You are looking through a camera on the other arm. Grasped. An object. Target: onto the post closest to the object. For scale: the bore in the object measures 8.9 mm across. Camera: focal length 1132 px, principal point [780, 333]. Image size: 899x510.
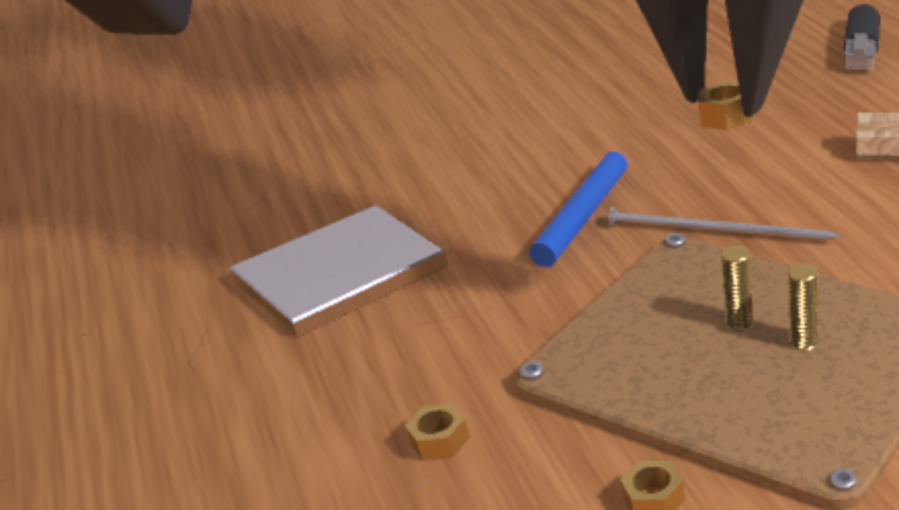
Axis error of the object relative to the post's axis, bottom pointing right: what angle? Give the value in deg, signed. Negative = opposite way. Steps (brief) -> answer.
Bottom at [727, 118]
10 mm back along its center line: [722, 80]
If it were straight, that would be at [725, 80]
The difference has a component of 3.5 px left
At about 4.17 px/mm, that's 3.5 / 4.17 = 0.8 mm
Its back end leans asin(0.8 / 10) = 5° that way, so its bottom points right
=> 5

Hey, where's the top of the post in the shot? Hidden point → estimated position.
[735, 252]

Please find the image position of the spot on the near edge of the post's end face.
[736, 260]

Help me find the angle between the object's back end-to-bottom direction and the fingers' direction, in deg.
6°

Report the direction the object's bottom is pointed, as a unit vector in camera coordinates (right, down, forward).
[0.11, 0.82, 0.56]

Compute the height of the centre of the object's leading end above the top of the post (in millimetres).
38.8 mm

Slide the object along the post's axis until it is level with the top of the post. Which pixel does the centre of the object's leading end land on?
[735, 251]
